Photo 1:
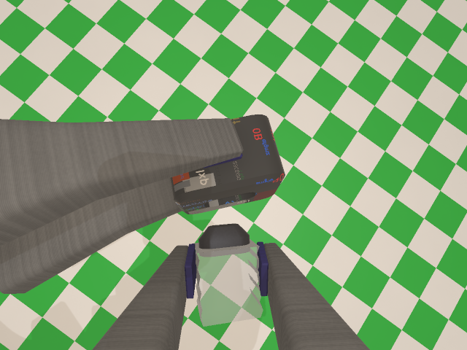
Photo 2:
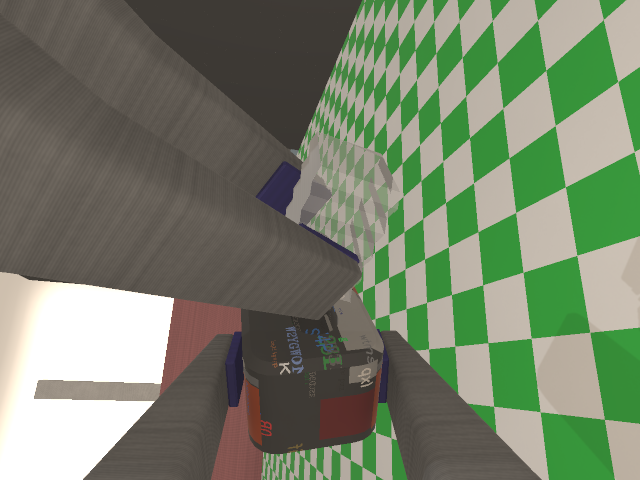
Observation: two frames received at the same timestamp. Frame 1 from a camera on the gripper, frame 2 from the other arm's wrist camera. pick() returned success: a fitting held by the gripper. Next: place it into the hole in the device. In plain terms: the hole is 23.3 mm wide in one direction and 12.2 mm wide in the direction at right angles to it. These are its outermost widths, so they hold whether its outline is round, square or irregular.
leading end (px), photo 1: (223, 225)
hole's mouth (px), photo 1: (230, 199)
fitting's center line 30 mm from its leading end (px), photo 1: (227, 300)
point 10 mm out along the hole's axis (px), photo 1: (235, 223)
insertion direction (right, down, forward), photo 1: [-0.23, -0.93, 0.30]
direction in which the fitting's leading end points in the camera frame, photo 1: [-0.06, -1.00, 0.01]
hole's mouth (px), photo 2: (311, 307)
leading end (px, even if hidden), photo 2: (301, 285)
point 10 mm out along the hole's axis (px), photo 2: (311, 275)
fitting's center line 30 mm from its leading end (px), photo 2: (346, 179)
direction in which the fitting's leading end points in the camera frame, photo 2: [-0.34, 0.81, 0.47]
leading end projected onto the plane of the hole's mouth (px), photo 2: (301, 320)
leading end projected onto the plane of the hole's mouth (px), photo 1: (218, 200)
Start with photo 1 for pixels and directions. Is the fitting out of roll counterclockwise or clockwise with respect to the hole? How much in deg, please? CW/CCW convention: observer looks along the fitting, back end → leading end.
clockwise, 7.8°
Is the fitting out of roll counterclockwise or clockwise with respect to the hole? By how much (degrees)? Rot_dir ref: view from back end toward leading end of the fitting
clockwise, 7.8°
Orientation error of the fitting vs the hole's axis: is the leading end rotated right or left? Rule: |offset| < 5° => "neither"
right
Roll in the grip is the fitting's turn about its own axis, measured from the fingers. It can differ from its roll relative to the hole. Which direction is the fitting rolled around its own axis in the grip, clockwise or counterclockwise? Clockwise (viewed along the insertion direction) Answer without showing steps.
clockwise
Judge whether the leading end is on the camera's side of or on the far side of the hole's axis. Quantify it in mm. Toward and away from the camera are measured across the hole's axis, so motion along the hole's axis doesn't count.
camera's side, 3.8 mm
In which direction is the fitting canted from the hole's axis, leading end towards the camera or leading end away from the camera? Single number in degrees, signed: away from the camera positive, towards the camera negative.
-17.3
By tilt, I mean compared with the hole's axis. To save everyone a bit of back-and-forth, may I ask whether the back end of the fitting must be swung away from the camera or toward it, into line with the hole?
Toward
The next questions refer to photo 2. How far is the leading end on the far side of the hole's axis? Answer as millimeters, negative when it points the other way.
-5.8
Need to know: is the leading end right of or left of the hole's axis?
left
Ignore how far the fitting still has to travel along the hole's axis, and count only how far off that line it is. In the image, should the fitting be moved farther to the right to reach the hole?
Yes
